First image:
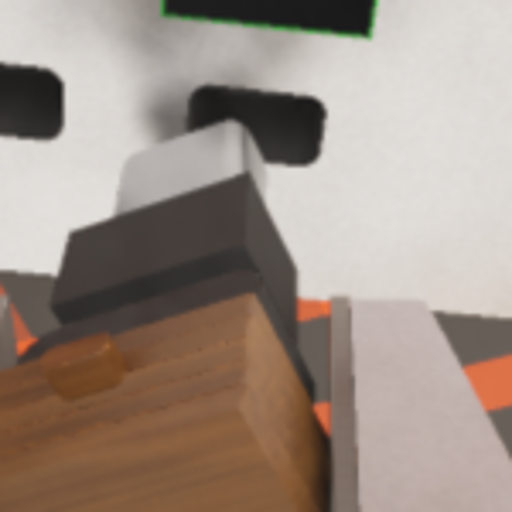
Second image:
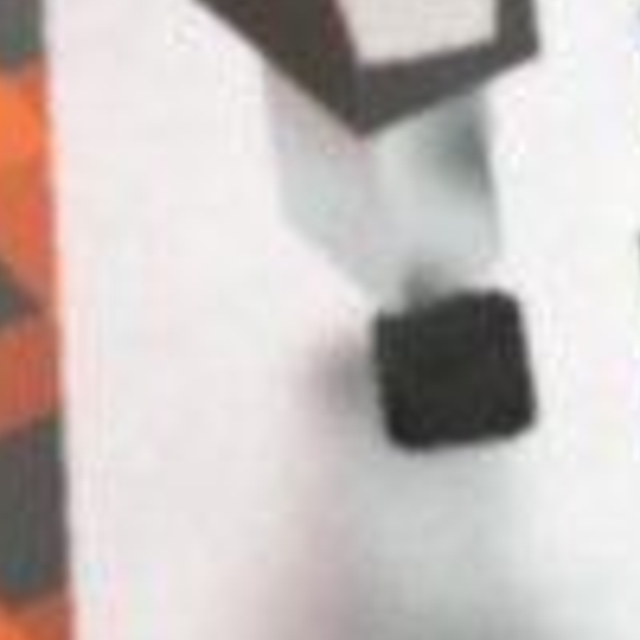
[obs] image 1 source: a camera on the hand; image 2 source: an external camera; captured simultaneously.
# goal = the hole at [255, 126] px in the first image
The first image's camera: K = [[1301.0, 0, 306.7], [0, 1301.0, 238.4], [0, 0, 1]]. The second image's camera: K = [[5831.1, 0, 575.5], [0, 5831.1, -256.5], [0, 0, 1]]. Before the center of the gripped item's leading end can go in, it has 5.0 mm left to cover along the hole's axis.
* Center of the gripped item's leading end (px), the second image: x=392, y=239

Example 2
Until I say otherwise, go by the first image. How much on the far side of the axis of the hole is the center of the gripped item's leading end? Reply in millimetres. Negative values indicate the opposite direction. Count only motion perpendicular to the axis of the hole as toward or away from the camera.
2

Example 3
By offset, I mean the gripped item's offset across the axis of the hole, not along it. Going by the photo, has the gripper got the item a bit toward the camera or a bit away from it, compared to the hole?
A bit away from the camera, 2 mm.
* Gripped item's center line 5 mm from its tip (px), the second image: x=382, y=164
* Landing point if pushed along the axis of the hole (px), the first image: x=199, y=141

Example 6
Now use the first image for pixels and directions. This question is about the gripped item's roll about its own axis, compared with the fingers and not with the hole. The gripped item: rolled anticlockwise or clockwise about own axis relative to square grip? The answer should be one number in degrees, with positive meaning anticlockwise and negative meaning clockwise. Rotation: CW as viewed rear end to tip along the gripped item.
21
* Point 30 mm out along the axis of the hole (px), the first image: x=243, y=313

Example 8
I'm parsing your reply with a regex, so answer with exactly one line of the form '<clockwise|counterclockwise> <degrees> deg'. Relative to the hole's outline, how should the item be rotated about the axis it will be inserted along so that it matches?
clockwise 28 deg

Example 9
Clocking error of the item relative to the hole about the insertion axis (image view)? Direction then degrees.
CCW 28 deg
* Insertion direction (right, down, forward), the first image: [0.00, -0.58, 0.82]
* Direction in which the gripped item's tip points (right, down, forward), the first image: [0.00, -0.58, 0.82]
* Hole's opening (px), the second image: x=454, y=368
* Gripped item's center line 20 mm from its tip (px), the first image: x=179, y=292

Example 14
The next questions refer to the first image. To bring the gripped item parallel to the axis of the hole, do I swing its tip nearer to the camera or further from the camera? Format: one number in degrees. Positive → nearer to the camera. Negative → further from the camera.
0
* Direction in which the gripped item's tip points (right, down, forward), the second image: [0.09, 0.85, 0.52]
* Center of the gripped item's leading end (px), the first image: x=195, y=168
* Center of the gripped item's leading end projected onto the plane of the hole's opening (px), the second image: x=401, y=312

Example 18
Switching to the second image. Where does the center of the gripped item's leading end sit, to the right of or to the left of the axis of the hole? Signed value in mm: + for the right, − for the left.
-2

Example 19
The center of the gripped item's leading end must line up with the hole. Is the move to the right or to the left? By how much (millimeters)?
2 mm right

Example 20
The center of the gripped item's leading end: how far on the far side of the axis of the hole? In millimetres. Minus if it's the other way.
6

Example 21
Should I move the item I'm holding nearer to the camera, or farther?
I should move it nearer.
